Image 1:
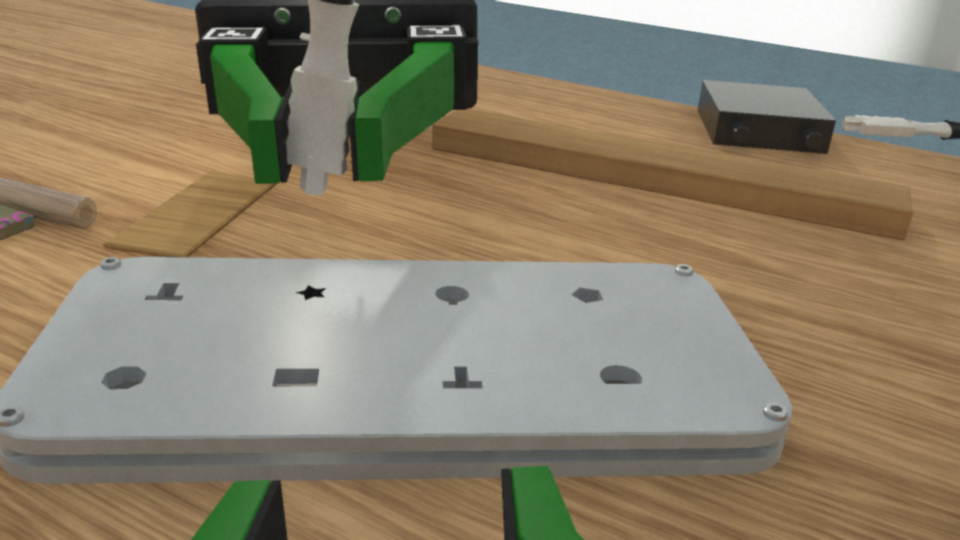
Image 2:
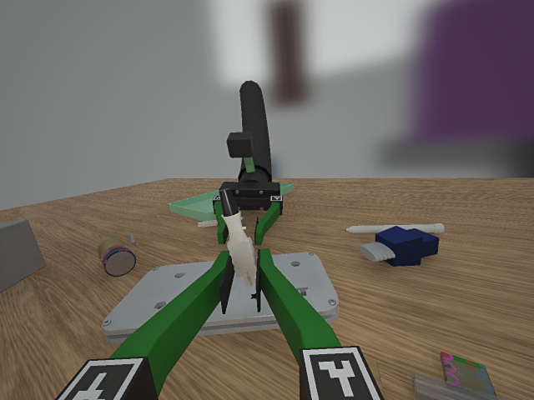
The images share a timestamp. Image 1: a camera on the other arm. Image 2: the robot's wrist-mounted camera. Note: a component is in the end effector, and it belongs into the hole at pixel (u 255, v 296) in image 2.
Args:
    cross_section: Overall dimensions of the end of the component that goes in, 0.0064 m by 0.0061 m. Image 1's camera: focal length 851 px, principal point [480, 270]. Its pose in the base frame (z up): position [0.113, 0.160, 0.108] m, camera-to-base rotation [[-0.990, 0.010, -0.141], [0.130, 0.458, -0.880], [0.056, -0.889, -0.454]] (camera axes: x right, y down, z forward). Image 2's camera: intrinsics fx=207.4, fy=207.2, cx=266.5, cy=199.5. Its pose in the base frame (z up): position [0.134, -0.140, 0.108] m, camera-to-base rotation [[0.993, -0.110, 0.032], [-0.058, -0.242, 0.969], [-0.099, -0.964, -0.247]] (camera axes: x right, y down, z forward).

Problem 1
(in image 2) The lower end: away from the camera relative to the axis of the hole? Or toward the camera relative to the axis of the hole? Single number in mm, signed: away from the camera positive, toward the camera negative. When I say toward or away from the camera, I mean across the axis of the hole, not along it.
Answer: -13
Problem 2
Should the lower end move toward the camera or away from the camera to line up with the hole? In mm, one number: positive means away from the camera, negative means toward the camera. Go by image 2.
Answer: 13
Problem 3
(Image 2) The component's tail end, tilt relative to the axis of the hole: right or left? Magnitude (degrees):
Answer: Left, 7°
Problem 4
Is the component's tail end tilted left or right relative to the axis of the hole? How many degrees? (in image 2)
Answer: Left, 7°
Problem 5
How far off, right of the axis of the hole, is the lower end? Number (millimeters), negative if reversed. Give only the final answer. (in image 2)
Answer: -2
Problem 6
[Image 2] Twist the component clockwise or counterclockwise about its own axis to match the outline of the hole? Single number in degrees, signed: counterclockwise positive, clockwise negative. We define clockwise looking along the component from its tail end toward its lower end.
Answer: 12
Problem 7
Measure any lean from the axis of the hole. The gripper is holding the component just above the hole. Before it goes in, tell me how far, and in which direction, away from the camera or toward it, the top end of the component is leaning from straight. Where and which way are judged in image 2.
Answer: 2 degrees, away from the camera
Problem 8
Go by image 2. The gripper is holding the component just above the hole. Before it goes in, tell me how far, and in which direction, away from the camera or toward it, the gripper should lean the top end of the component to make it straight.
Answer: 2 degrees, toward the camera
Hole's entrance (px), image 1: [312, 292]
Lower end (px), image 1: [313, 191]
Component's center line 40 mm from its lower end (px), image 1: [330, 21]
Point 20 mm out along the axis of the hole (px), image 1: [309, 214]
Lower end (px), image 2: [250, 282]
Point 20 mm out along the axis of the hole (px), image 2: [251, 270]
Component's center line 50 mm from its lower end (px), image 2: [228, 204]
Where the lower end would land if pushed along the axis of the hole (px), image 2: [254, 310]
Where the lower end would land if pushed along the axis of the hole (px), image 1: [315, 266]
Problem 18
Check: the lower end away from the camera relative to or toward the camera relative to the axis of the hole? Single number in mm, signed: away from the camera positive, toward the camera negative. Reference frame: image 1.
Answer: 13
